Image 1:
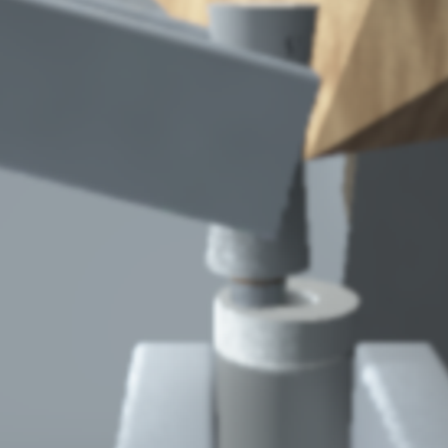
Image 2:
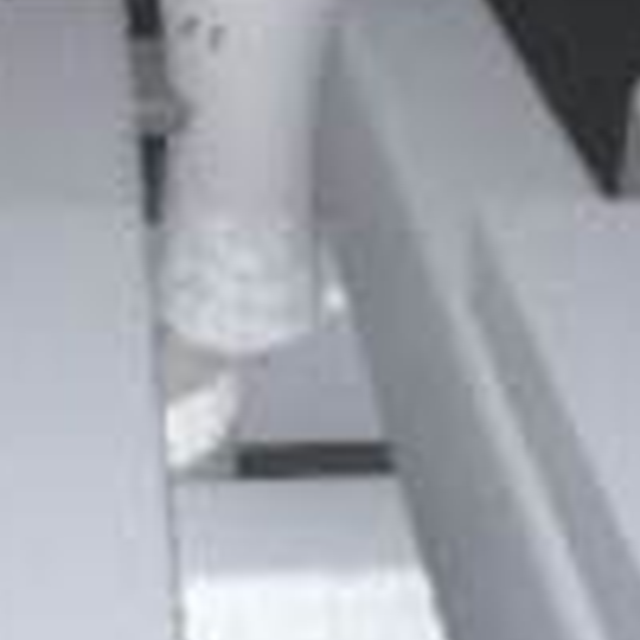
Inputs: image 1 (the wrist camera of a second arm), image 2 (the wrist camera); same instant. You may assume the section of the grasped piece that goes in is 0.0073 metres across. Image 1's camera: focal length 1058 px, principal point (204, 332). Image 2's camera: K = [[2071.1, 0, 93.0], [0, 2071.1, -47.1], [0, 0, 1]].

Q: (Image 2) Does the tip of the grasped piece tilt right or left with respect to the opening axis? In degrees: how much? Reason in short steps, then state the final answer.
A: Tip at (233, 339)
30 mm back along its center line: (247, 22)
If it were straight, that would be at (247, 22)
The difference has a component of 0.0 px right
At about 14.3 px/mm, that's 0.0 / 14.3 = 0.0 mm
Its rear end leans asin(0.0 / 30) = 0° that way
=> 0 deg
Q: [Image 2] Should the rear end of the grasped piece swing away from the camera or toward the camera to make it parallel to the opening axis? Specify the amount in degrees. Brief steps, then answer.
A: If it were straight, the grasped piece would be seen about 47° from end-on
It's seen about 47° from end-on
Its rear end leans 47 - 47 = 0°
=> 0 deg
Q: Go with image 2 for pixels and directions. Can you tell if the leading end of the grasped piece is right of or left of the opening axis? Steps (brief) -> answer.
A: Tip at (233, 339), opening at (120, 323)
Gap along the axis ≈ 2.3 mm
Pushed straight in, it lands at (232, 361)
Its miss has a component of 112.4 px right
Scale that way ≈ 12.61 px/mm
Offset = 112.4 / 12.61 = 8.9 mm
=> right
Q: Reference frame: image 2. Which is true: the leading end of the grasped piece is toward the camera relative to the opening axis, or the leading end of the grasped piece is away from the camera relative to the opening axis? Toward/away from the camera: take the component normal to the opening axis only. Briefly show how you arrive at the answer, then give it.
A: Image 2: tip at (233, 339), opening at (120, 323)
Image 1: tip at (258, 301), opening at (287, 298)
Let g be the gap along the axis, d the offset away from image 2's camera, and s the offset to the right in image 2
s ≈ 8.9 mm
In image 2 it looks -1.1 mm out along the axis: 0.73 g + 0.68 d - 0.02 s = -1.1
In image 1 it looks -3.7 mm across the axis (right is positive): 1.0 d + 0.01 s = -3.7
Solving: g = 2.3 mm, d = -3.8 mm
=> toward
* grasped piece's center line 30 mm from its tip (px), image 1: (262, 64)
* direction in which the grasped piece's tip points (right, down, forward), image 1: [0.00, 0.94, 0.33]
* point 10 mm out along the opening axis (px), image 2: (121, 227)
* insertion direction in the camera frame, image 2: [0.00, 0.84, 0.54]
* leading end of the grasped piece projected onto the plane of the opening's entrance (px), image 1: (258, 318)
